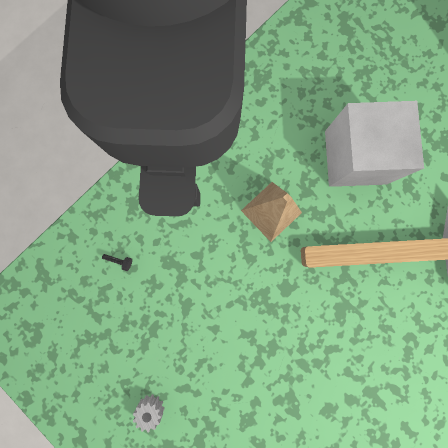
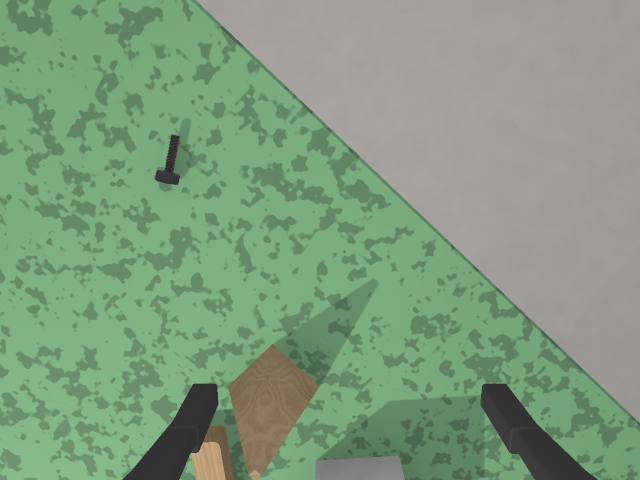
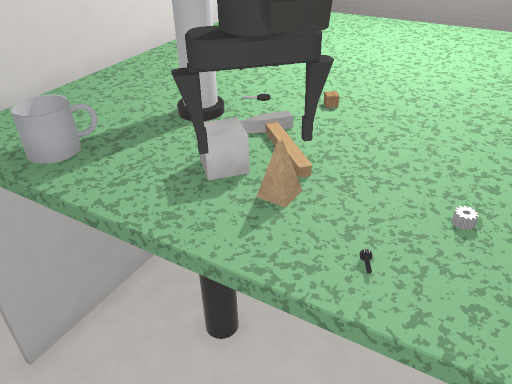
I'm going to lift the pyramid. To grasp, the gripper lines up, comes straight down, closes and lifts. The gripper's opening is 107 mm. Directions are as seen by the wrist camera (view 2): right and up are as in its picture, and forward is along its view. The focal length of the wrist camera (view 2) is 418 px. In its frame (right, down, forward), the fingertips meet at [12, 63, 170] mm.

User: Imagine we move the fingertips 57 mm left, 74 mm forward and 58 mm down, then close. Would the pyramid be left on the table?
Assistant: No.

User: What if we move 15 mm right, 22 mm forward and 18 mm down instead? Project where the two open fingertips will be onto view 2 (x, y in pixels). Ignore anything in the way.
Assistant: [262, 415] and [494, 416]

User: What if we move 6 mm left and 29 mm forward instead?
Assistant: [220, 371] and [443, 371]

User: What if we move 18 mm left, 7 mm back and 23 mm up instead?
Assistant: [168, 341] and [441, 340]

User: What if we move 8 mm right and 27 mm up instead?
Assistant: [236, 328] and [499, 328]

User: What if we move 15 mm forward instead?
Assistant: [226, 381] and [467, 382]

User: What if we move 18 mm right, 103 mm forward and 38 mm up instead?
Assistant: [284, 278] and [448, 277]

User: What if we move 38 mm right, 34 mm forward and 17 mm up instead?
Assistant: [312, 334] and [531, 334]

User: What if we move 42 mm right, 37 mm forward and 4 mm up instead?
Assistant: [321, 358] and [536, 358]
